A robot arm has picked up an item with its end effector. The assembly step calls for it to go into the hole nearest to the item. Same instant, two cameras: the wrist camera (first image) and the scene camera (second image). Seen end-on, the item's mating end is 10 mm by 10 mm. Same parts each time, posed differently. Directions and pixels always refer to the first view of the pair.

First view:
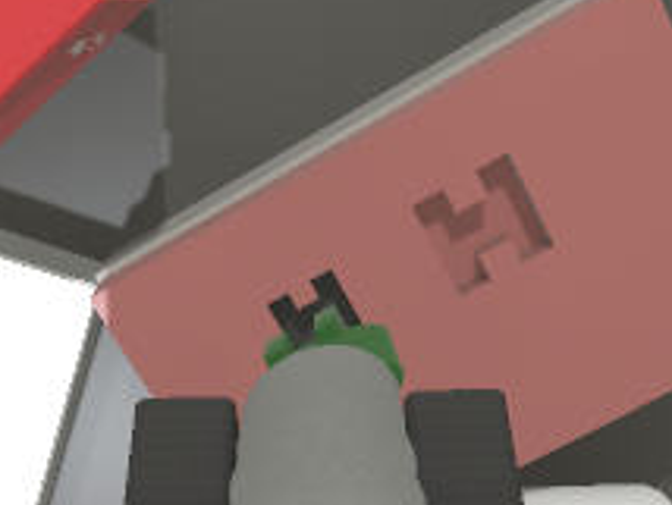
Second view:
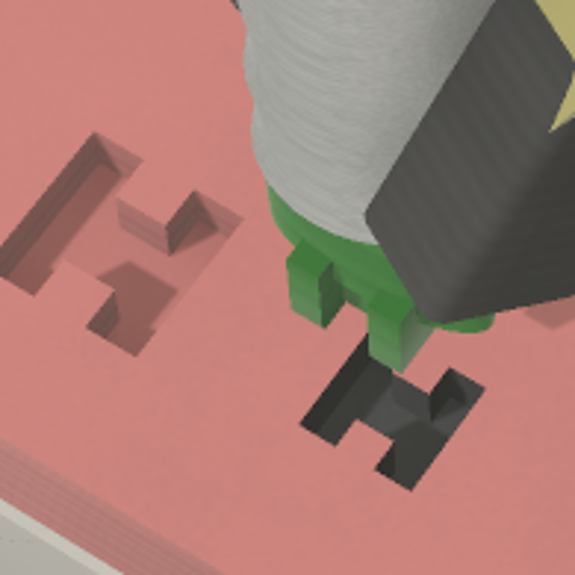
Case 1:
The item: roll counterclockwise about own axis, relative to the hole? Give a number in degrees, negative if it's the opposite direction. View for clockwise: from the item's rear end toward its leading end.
0

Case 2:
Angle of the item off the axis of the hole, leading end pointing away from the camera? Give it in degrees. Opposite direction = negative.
0

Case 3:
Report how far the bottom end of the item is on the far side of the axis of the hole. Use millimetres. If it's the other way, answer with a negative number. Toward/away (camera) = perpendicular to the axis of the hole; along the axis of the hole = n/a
0

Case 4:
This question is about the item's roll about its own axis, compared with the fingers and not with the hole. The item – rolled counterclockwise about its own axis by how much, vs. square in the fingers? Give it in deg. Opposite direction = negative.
+28
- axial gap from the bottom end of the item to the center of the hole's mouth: 19 mm

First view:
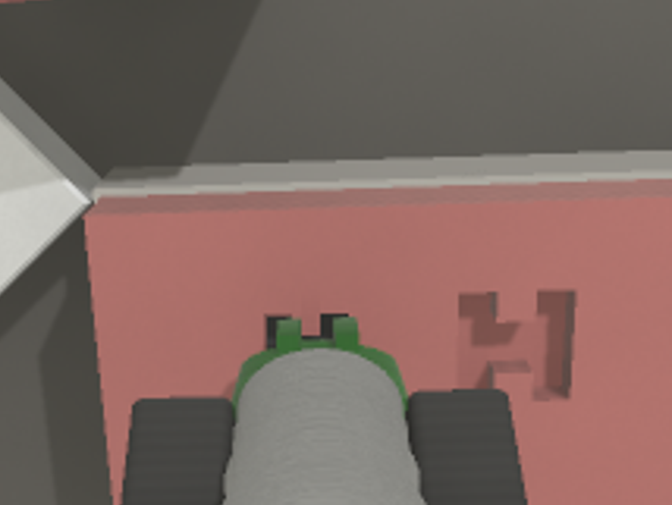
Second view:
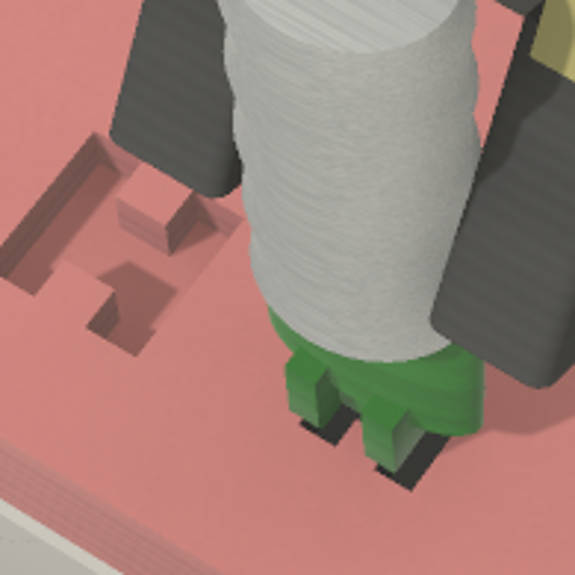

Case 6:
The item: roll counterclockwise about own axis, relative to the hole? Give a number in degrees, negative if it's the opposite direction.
0

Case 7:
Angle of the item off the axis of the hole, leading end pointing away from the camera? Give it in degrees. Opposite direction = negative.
+1

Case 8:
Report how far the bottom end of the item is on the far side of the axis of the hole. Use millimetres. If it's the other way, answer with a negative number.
0

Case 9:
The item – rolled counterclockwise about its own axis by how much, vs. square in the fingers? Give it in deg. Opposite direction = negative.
0
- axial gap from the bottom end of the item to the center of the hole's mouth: 0 mm
